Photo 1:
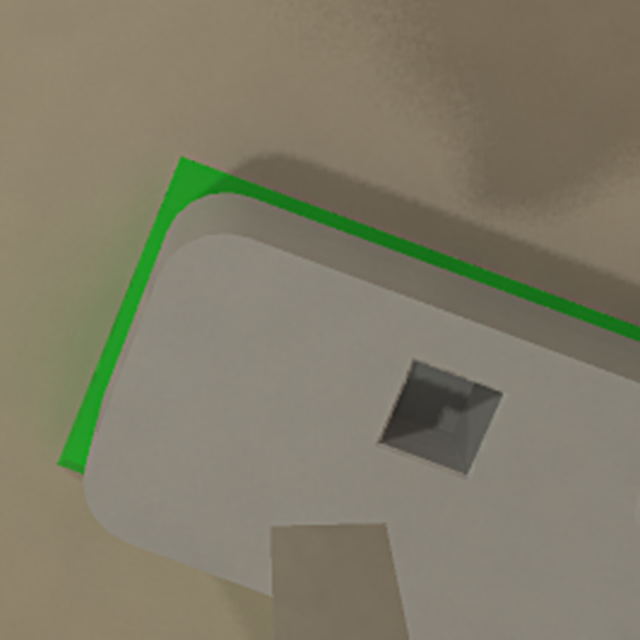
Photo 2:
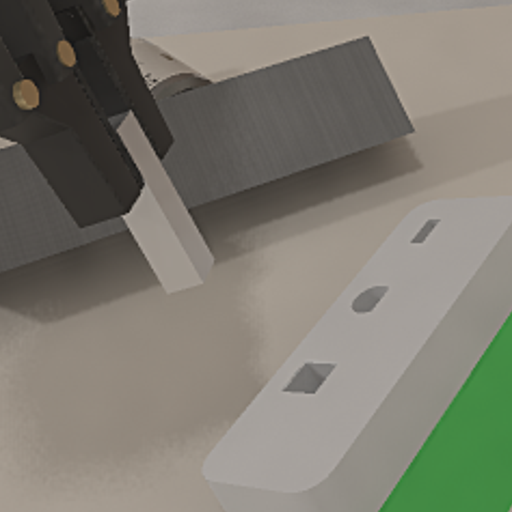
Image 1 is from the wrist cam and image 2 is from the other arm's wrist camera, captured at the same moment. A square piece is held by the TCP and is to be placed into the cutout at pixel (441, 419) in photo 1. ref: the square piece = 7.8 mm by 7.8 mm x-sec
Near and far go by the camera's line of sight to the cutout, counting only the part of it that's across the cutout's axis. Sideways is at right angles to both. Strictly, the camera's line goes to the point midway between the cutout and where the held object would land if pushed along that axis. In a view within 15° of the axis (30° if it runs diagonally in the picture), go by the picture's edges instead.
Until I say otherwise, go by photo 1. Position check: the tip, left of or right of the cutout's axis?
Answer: Left

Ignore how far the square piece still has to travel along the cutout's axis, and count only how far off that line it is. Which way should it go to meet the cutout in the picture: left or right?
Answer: Right

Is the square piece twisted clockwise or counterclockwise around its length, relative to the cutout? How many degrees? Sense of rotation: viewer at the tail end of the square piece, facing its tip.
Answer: Counterclockwise, 24°

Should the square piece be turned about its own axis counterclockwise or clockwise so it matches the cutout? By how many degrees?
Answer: Clockwise, 24°

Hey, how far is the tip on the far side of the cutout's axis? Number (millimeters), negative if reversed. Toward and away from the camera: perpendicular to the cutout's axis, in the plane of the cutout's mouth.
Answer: -7.2

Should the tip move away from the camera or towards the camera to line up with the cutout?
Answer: Away

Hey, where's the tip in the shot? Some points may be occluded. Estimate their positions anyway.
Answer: (330, 577)

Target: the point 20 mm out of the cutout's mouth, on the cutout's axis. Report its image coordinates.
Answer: (476, 521)

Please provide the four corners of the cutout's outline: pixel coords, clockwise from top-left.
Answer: (415, 361), (504, 394), (467, 476), (380, 444)

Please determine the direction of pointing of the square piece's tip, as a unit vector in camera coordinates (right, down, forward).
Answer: [0.06, -0.17, 0.98]

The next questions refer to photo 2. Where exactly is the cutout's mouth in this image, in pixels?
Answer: (309, 376)

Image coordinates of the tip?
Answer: (191, 276)

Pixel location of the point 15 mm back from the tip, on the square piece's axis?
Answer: (154, 212)

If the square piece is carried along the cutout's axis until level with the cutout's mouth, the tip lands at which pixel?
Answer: (274, 422)

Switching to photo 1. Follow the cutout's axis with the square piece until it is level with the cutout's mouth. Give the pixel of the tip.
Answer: (307, 373)

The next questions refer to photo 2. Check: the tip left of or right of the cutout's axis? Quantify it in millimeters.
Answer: Left, 10.7 mm

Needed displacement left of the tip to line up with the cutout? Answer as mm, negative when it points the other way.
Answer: -10.7
